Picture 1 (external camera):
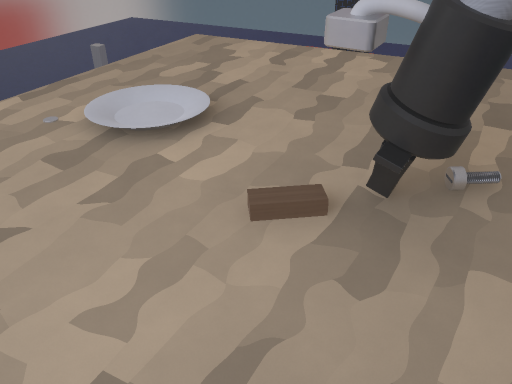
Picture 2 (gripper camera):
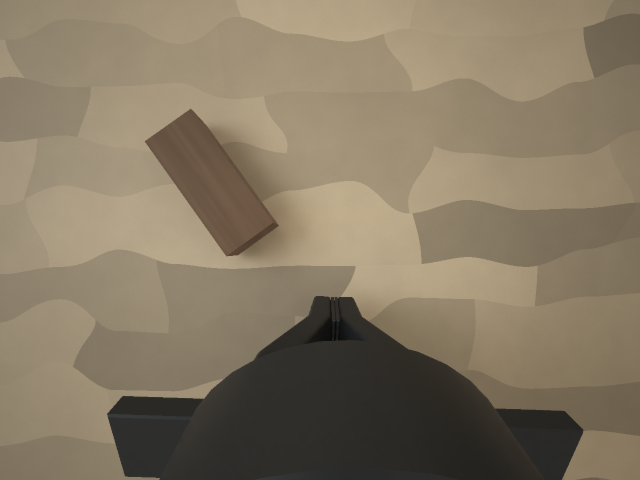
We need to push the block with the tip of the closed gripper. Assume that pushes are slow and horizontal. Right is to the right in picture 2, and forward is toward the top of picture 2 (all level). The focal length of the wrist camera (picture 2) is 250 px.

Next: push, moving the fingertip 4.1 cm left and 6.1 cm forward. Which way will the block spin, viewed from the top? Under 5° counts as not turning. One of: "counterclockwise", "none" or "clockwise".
counterclockwise

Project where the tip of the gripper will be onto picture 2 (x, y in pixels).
(251, 194)

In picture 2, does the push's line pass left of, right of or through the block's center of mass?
Right of it

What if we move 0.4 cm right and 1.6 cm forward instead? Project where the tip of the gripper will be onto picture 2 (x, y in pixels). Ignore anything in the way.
(340, 284)

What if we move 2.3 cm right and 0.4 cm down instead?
(377, 315)
